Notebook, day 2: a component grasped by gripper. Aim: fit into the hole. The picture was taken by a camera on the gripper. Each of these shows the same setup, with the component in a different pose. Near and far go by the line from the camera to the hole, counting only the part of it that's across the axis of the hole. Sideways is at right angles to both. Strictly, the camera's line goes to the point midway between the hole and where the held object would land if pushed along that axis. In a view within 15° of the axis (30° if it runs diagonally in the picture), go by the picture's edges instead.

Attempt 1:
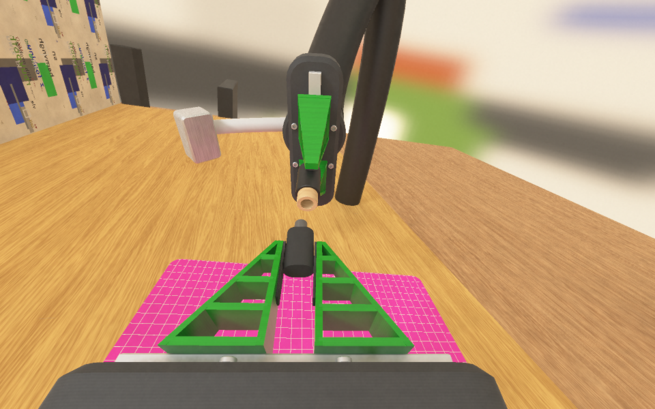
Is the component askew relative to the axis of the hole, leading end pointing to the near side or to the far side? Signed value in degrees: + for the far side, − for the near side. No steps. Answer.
1
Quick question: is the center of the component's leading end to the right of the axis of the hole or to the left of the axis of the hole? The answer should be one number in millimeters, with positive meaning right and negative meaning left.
-3
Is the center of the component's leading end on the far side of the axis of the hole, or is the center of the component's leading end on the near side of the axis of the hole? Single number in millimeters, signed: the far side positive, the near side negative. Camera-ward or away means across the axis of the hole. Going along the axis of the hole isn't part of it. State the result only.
1
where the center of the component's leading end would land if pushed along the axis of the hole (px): (302, 205)
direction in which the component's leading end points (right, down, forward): [-0.04, -0.67, 0.75]
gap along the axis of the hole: 15 mm

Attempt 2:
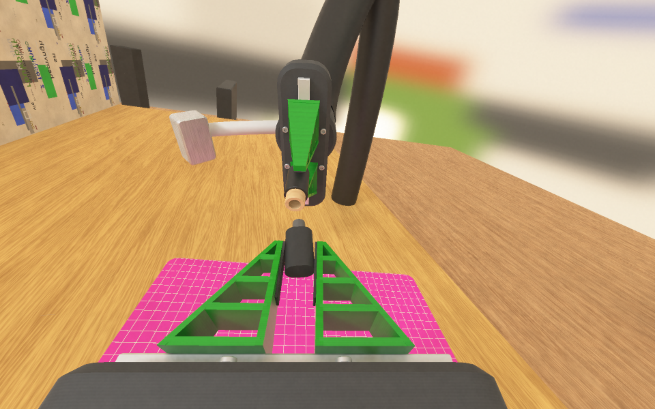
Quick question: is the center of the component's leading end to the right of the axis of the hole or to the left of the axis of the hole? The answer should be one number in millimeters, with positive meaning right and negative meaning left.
3
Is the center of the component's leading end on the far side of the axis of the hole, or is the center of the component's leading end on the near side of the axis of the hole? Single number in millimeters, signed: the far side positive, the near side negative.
-6
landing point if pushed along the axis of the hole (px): (301, 198)
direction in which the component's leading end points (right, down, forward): [-0.10, -0.68, 0.72]
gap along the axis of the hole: 20 mm

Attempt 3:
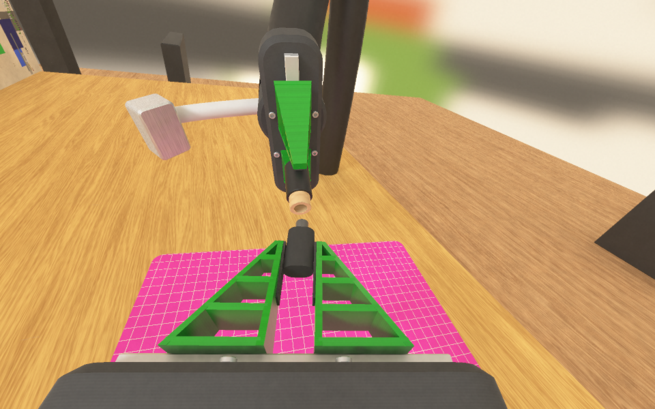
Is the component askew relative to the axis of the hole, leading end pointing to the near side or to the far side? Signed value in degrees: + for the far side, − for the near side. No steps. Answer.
9
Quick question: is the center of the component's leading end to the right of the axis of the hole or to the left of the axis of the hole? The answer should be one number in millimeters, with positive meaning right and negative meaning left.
0
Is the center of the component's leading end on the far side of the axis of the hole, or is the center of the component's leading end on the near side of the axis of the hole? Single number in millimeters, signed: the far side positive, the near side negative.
0
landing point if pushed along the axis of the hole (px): (300, 208)
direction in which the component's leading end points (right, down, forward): [-0.01, -0.68, 0.73]
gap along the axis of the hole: 10 mm

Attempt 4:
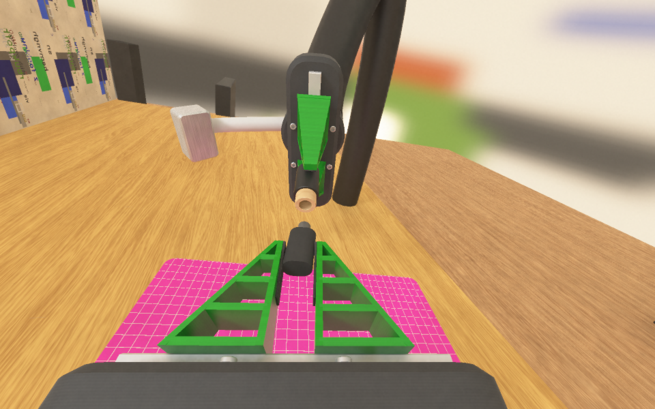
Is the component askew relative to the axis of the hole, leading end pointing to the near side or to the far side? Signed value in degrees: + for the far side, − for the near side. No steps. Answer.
8
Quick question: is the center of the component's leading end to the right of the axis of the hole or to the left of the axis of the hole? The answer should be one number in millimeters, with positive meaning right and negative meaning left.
0
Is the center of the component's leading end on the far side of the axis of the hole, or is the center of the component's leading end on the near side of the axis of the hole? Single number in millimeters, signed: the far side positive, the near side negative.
3
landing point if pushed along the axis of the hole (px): (305, 209)
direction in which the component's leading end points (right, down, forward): [0.03, -0.57, 0.82]
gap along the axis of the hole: 13 mm

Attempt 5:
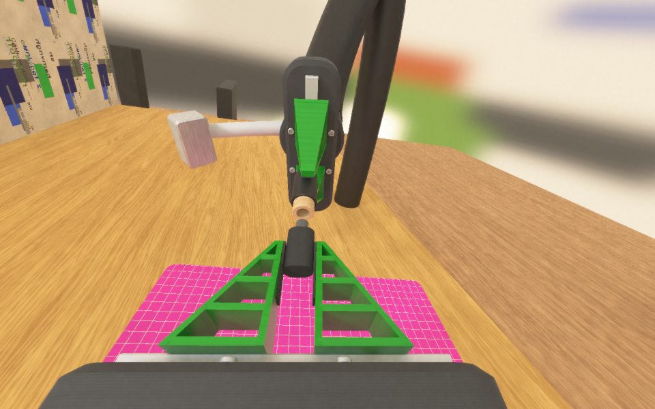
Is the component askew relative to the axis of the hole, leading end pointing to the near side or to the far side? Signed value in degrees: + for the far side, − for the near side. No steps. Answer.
0
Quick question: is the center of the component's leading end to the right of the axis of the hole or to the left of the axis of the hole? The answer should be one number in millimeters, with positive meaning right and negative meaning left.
0
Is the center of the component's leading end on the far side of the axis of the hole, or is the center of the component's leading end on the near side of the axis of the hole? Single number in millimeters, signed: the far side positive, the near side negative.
0
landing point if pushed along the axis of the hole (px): (303, 213)
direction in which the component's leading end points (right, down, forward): [-0.01, -0.68, 0.73]
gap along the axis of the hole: 7 mm

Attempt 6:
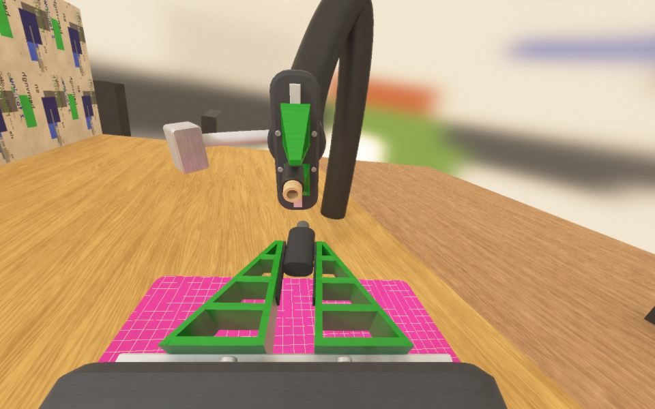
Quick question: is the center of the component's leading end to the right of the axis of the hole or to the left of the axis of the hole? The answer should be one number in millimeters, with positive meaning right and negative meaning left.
7
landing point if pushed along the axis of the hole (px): (302, 194)
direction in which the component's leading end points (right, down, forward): [0.00, -0.60, 0.80]
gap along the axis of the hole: 30 mm

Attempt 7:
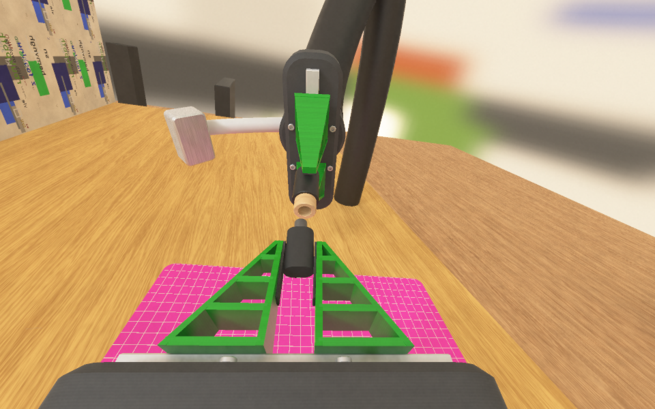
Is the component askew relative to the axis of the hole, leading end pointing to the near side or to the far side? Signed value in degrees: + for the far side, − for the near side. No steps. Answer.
-1
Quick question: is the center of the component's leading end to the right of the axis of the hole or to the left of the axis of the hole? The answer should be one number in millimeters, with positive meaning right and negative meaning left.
-2
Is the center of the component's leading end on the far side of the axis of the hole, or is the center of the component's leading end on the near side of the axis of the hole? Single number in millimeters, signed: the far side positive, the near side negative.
4
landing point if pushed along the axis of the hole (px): (301, 215)
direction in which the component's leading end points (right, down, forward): [-0.04, -0.70, 0.71]
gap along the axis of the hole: 5 mm

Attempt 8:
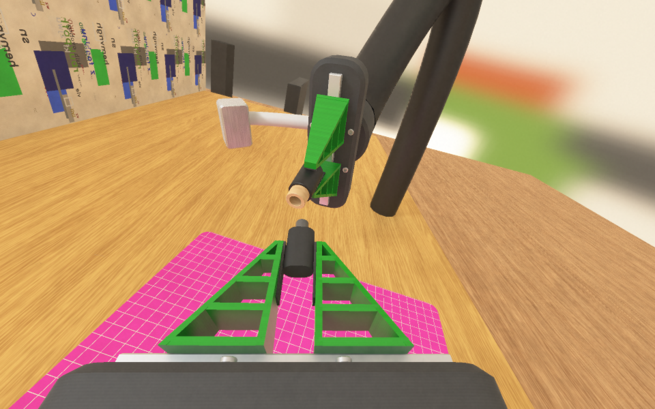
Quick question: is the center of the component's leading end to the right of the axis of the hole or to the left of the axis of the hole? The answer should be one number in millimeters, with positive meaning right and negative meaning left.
9
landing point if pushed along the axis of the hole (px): (311, 205)
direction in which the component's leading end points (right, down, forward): [-0.01, -0.68, 0.73]
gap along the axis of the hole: 15 mm
